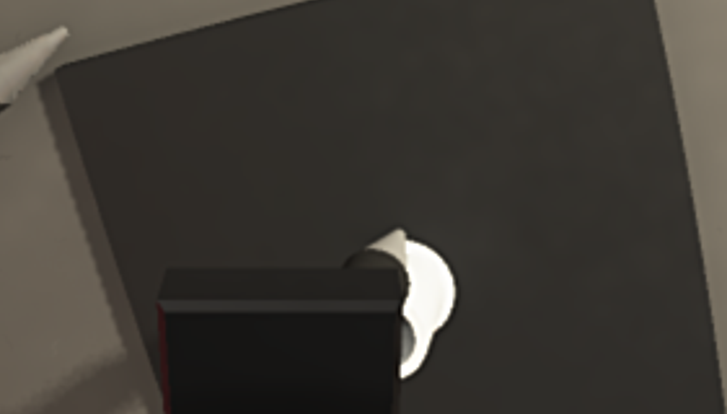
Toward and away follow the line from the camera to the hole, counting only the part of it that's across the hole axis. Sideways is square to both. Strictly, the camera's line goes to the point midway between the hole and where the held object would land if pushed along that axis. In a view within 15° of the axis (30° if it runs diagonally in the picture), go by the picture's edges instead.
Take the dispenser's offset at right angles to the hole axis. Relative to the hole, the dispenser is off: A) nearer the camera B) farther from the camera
A

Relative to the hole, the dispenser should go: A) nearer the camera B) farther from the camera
B

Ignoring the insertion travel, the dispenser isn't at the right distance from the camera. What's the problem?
It's too close to the camera.
